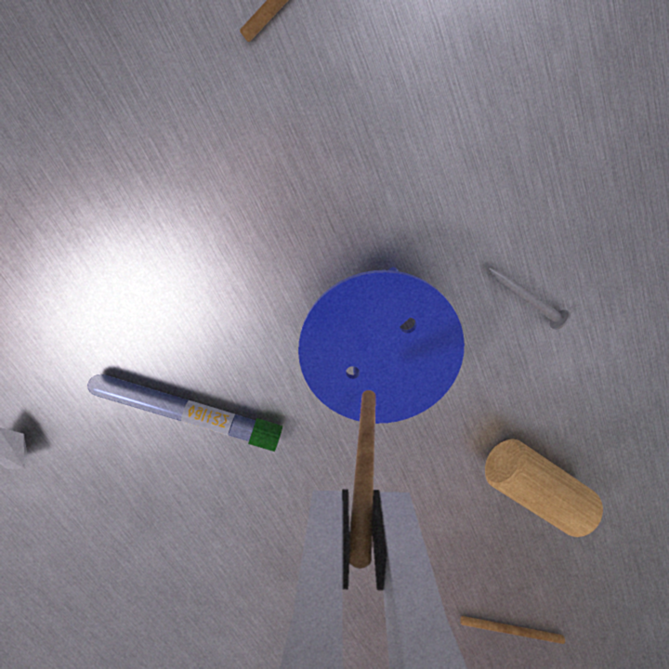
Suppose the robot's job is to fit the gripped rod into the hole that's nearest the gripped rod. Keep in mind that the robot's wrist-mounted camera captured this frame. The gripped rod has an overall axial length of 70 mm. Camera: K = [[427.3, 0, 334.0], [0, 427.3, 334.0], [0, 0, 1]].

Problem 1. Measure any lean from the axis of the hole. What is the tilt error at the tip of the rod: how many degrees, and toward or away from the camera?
2° away from the camera

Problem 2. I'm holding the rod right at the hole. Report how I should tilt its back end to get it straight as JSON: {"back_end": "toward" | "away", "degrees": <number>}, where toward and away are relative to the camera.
{"back_end": "away", "degrees": 2}

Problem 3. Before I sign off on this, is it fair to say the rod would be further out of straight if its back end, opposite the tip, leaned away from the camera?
No

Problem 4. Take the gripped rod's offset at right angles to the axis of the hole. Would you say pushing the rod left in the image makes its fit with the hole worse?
No

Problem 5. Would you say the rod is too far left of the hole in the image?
No

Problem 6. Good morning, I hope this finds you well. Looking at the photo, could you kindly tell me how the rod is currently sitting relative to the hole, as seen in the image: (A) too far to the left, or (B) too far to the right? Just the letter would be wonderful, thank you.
B

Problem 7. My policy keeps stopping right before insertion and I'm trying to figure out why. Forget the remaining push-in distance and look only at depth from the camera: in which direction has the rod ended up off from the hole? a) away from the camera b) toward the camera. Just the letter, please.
b

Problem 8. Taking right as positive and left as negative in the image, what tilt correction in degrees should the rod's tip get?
-5°

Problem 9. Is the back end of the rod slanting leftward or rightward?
It slants leftward.

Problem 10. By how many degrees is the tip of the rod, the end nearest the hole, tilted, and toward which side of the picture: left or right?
5° to the right
